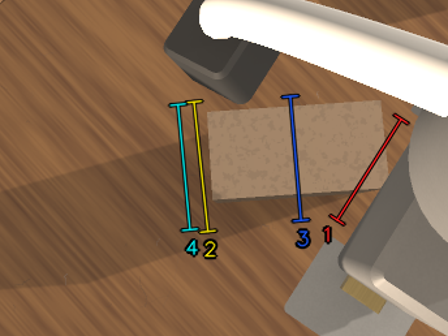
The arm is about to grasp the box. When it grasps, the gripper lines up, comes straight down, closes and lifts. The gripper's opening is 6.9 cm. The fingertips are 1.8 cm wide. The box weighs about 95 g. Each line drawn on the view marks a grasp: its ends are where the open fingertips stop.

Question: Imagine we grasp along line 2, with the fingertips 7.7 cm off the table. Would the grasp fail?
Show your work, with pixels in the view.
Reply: Open fingertips: [193, 101] and [207, 231]
Way in: clear.
The fingers overlap it by 1.7 cm from their tips.
Width at the pads: 4.4 cm
Once gripped, the pads press on it head-on.
Weight: about 95 g
Center of mass: [290, 156], 4.4 cm horizontally from the middle of where it's gripped
The pads can hold that.
Answer: No.
